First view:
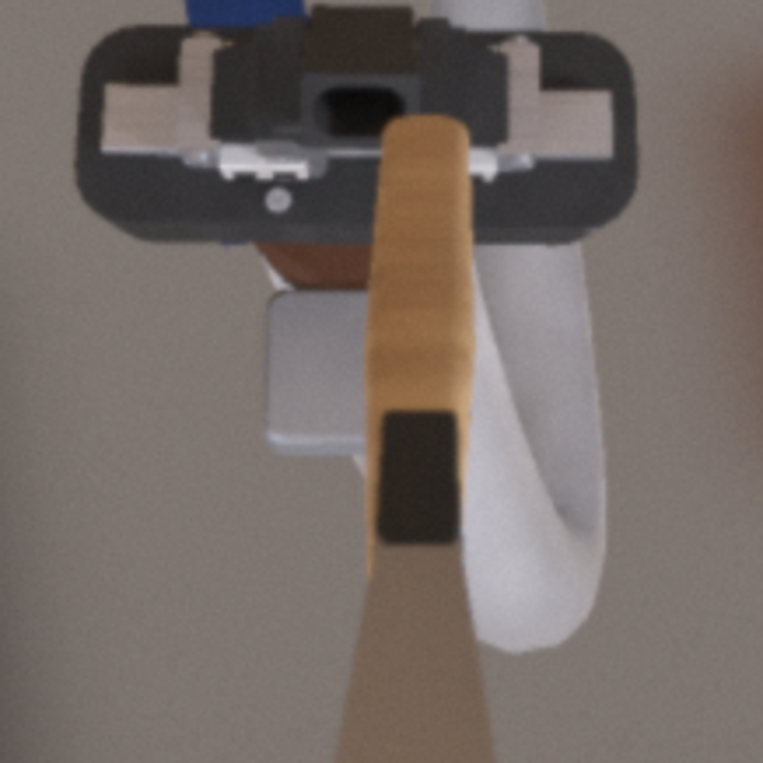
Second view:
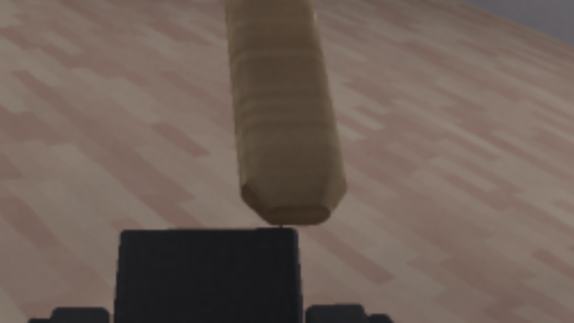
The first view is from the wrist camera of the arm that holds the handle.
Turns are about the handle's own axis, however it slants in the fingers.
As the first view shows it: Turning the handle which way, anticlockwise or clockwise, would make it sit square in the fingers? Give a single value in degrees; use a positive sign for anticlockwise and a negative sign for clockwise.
0
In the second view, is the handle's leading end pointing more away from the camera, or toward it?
toward
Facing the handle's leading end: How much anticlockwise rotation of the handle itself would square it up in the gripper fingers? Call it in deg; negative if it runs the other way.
0
